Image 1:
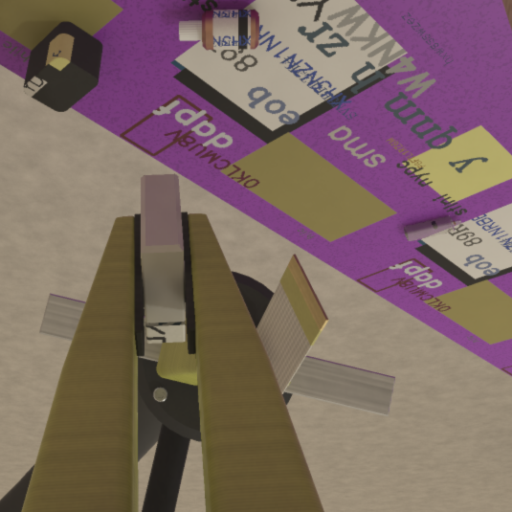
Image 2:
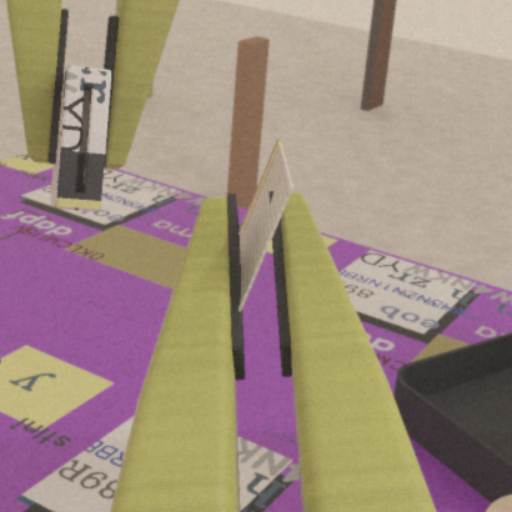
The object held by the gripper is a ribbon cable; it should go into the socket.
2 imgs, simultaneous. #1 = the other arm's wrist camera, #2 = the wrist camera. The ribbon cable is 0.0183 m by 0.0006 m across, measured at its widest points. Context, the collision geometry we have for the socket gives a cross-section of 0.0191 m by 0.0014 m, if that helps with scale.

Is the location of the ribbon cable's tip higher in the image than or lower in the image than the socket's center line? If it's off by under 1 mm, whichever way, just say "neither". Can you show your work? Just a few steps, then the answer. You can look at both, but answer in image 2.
Leading end at (260, 184), socket at (84, 138)
Gap along the axis ≈ 2.4 mm
Pushed straight in, it lands at (257, 184)
Its miss has a component of 44.2 px toward the bottom of the picture
Scale that way ≈ 5.49 px/mm
Offset = 44.2 / 5.49 = 8.1 mm
Final answer: lower
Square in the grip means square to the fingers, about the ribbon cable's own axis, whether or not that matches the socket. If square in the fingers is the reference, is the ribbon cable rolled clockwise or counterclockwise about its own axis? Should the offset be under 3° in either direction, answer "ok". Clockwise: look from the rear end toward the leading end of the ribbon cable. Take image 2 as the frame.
clockwise
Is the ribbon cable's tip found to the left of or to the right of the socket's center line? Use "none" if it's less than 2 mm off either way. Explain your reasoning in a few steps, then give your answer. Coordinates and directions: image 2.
Leading end at (260, 184), socket at (84, 138)
Gap along the axis ≈ 2.4 mm
Pushed straight in, it lands at (257, 184)
Its miss has a component of 172.6 px right
Scale that way ≈ 5.47 px/mm
Offset = 172.6 / 5.47 = 31.6 mm
Final answer: right
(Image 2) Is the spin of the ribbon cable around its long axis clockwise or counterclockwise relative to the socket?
clockwise
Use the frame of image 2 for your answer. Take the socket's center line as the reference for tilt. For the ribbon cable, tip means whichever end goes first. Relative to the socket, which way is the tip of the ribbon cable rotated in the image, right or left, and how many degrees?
Right, 14 degrees
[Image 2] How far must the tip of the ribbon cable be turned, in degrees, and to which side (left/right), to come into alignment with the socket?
14 degrees, left
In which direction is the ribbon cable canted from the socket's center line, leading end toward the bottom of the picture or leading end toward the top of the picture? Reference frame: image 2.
up
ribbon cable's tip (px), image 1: (310, 286)
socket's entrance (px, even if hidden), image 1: (164, 300)
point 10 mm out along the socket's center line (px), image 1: (166, 334)
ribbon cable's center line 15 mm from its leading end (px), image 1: (289, 324)
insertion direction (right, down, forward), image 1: [-0.02, -0.80, -0.60]
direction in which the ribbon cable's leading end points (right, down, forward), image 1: [0.21, -0.65, -0.73]
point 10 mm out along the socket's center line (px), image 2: (88, 135)
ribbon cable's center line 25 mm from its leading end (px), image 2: (262, 211)
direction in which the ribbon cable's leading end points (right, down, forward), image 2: [-0.07, -0.20, 0.98]
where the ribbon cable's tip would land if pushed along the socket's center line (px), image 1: (311, 277)
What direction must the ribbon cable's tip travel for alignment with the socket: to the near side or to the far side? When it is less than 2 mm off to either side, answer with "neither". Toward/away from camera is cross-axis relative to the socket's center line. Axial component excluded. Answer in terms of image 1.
near side
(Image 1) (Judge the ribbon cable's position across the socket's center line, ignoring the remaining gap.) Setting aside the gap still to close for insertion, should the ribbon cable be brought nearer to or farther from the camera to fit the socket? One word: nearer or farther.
nearer
